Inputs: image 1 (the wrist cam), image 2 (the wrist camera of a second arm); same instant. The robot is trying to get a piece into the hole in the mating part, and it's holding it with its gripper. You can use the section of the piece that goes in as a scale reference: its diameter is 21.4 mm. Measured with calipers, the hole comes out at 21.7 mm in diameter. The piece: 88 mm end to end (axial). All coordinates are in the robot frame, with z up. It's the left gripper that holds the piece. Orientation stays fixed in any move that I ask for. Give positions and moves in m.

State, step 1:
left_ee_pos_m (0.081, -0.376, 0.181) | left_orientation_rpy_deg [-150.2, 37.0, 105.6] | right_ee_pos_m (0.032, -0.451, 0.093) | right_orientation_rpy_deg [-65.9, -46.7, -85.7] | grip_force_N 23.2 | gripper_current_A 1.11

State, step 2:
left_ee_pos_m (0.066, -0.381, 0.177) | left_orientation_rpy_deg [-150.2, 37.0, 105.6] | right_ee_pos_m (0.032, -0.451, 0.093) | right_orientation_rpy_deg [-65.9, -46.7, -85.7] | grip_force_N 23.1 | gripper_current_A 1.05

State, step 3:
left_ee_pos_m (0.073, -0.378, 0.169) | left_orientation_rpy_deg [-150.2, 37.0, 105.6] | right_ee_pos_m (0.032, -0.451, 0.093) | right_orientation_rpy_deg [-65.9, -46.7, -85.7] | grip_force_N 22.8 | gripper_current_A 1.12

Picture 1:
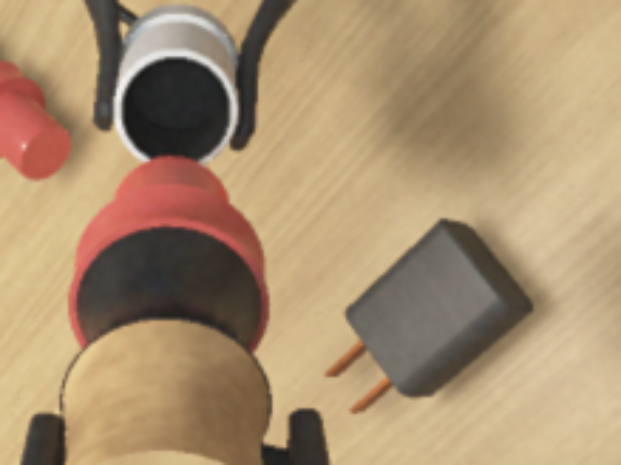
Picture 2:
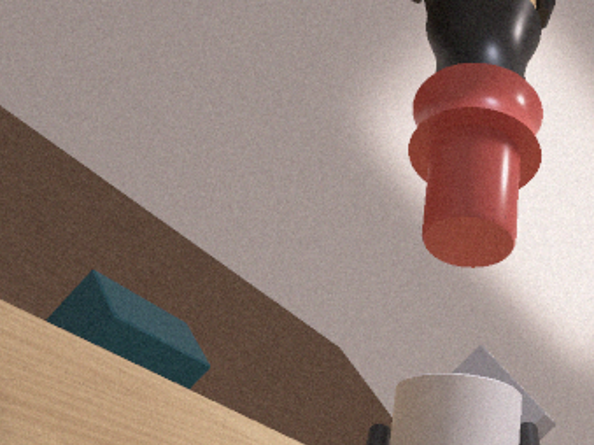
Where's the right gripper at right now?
(0.032, -0.451, 0.093)
